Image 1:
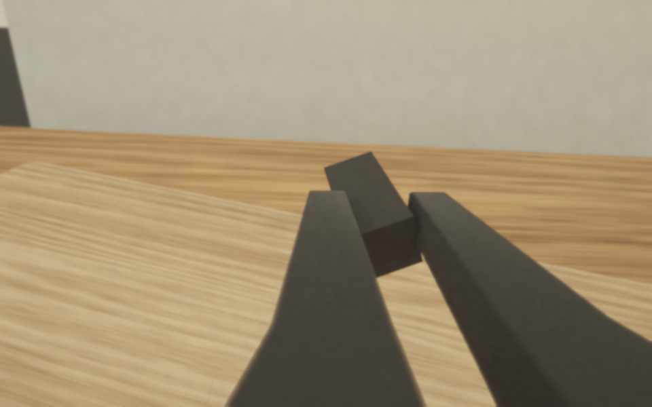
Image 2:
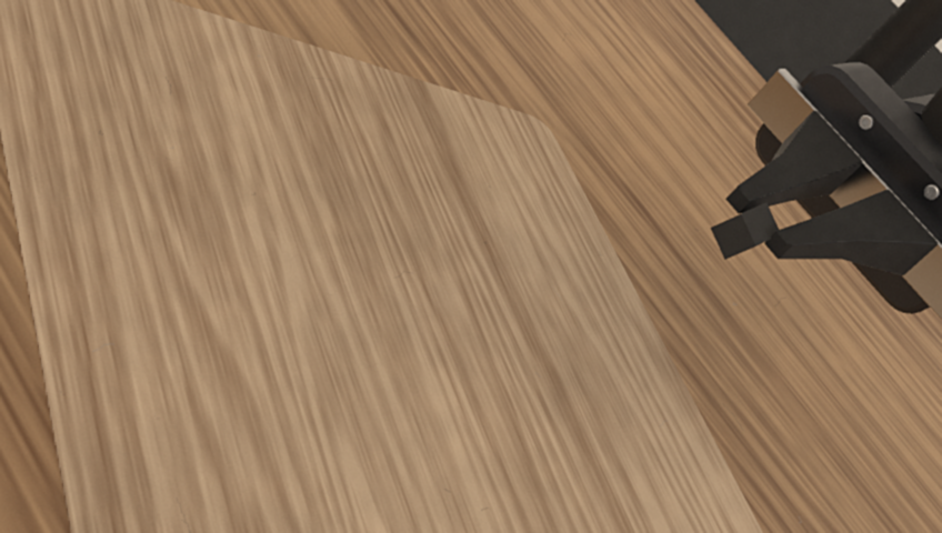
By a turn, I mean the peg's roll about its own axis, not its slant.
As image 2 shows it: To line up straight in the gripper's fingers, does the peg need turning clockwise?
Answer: No

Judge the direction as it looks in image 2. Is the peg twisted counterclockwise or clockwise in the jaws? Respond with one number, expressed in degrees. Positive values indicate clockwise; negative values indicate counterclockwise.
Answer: 19

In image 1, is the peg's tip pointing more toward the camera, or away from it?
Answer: Away

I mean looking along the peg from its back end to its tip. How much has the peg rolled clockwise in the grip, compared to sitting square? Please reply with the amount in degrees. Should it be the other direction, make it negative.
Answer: -19

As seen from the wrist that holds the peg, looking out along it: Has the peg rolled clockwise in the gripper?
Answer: No
